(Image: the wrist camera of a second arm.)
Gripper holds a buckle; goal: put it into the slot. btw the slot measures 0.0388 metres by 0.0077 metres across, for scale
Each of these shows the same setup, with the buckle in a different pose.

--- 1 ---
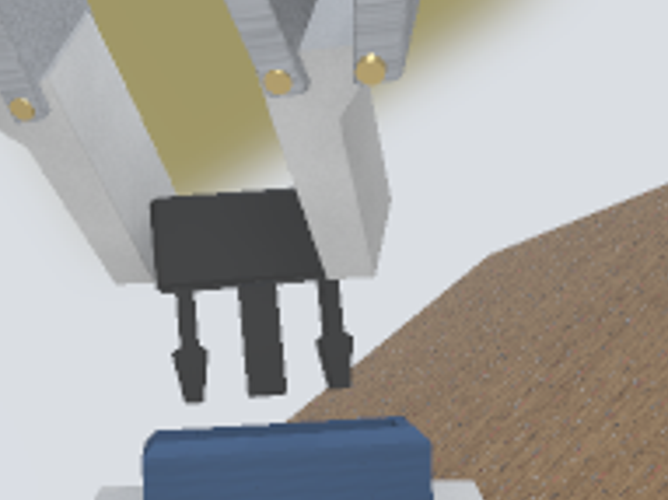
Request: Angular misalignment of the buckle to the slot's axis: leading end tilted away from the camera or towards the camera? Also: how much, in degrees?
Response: Towards, 9°
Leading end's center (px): [267, 396]
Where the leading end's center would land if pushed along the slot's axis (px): [268, 418]

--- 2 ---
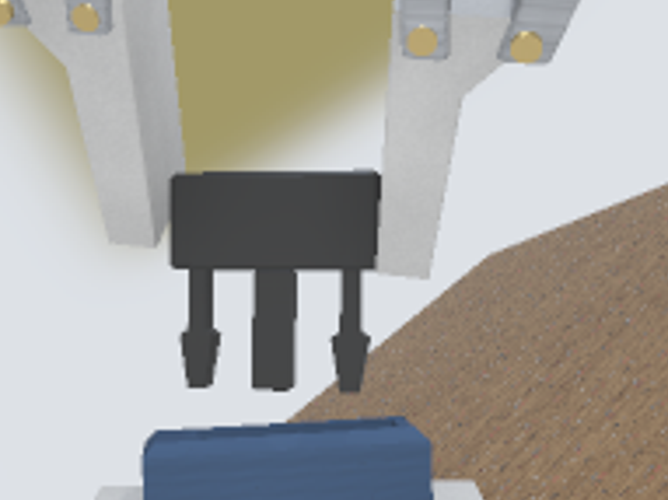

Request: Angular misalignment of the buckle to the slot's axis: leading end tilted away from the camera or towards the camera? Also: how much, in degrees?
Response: Towards, 2°
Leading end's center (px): [274, 388]
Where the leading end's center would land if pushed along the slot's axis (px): [275, 426]

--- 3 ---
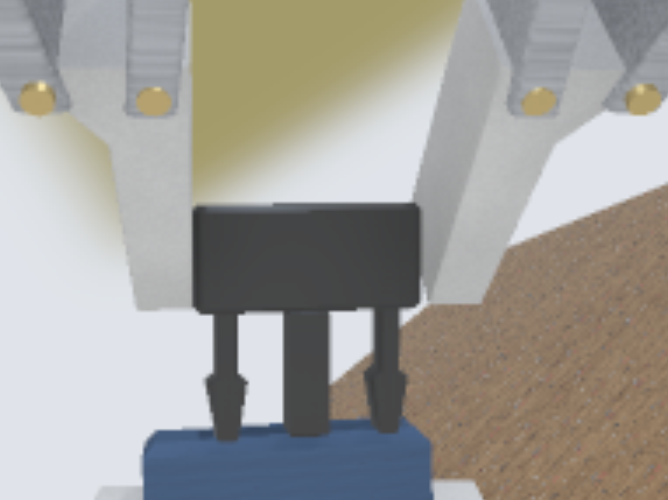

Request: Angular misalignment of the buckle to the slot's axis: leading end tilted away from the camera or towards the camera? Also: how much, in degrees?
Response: Away, 4°
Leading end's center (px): [306, 432]
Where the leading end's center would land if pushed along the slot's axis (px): [306, 436]

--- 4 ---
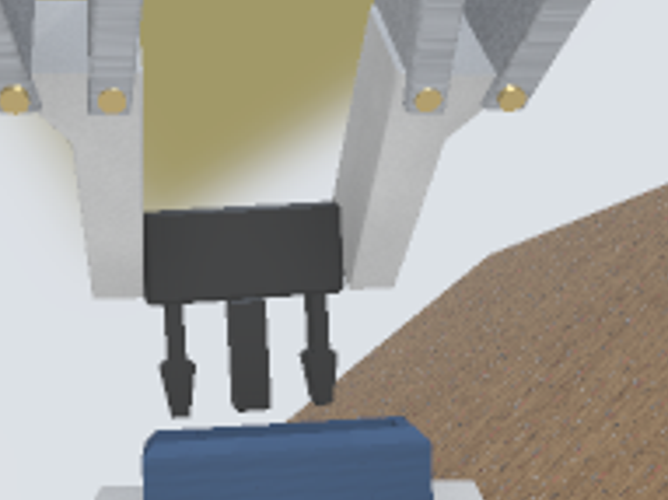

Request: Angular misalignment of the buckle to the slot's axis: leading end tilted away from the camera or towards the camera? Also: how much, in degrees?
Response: Away, 1°
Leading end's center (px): [251, 408]
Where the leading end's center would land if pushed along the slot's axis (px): [251, 415]

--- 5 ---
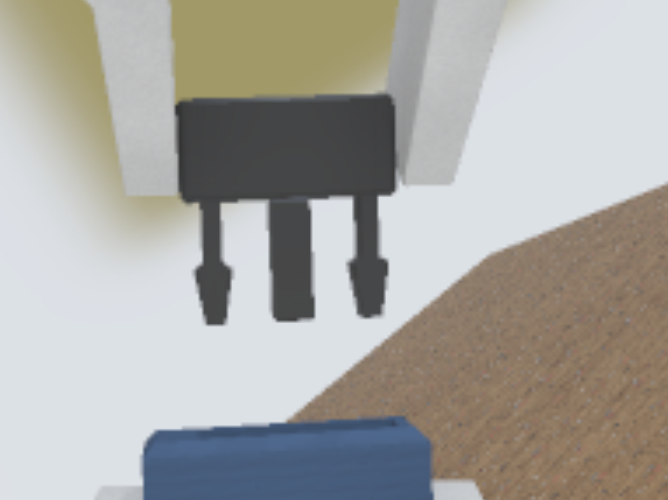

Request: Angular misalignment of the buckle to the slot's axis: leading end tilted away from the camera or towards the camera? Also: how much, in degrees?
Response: 0°
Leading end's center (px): [293, 319]
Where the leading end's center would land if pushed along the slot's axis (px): [297, 428]

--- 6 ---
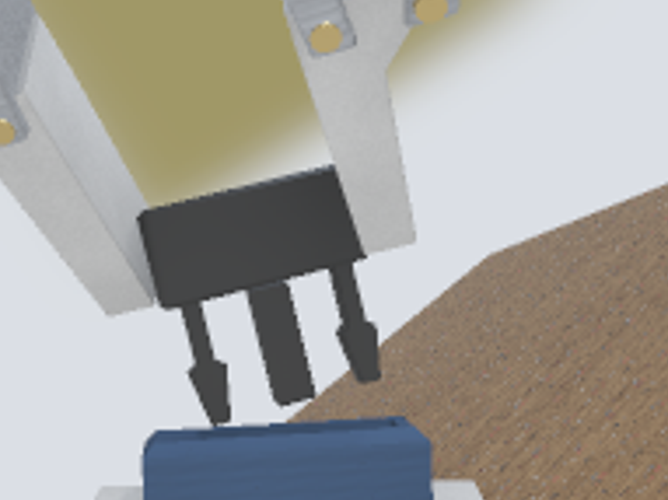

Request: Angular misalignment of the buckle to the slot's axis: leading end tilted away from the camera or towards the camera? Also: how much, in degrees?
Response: Away, 1°
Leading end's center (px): [295, 400]
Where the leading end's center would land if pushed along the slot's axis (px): [296, 428]

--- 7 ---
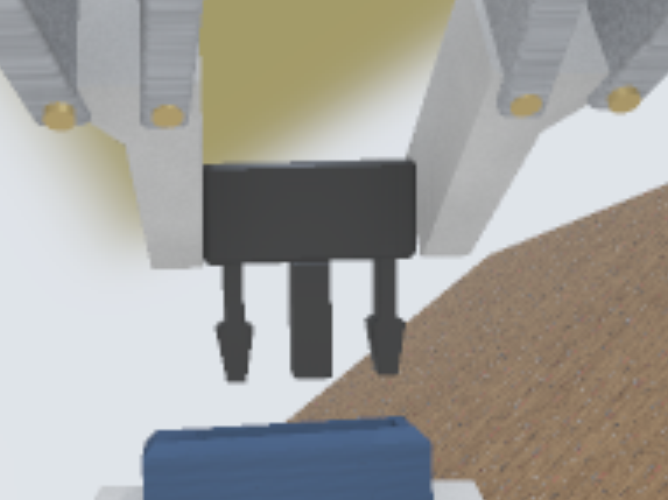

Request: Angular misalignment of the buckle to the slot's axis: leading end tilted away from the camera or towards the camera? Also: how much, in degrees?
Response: Away, 5°
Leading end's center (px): [311, 375]
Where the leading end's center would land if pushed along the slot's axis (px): [313, 422]
